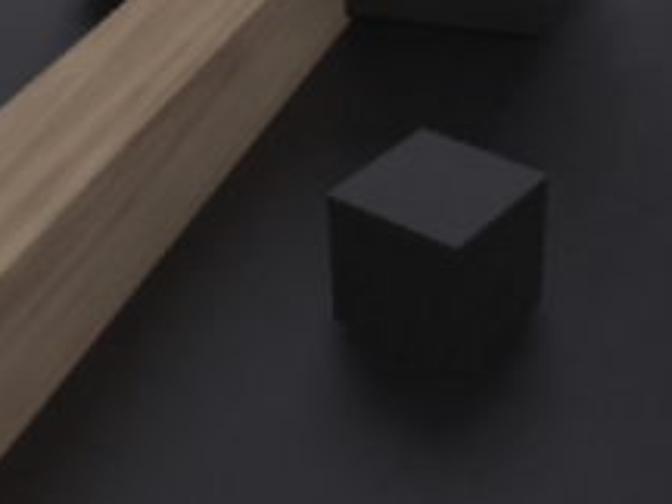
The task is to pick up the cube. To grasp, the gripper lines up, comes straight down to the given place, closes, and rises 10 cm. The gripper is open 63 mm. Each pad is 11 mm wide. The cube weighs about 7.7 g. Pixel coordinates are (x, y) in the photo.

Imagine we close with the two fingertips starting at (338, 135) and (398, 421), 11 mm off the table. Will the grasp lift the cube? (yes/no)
no
